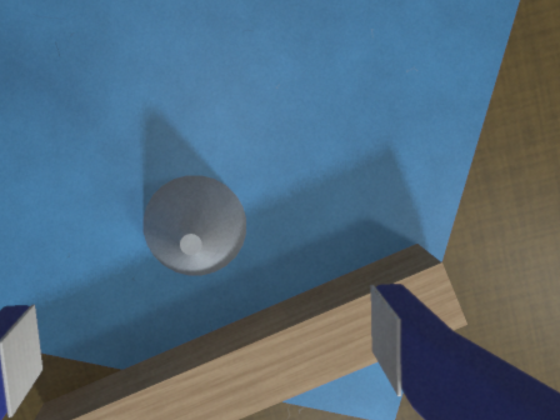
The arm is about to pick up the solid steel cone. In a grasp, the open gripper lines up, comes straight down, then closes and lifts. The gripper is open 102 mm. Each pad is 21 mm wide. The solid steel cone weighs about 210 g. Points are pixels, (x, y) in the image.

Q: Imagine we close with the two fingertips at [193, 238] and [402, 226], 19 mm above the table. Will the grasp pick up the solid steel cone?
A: No
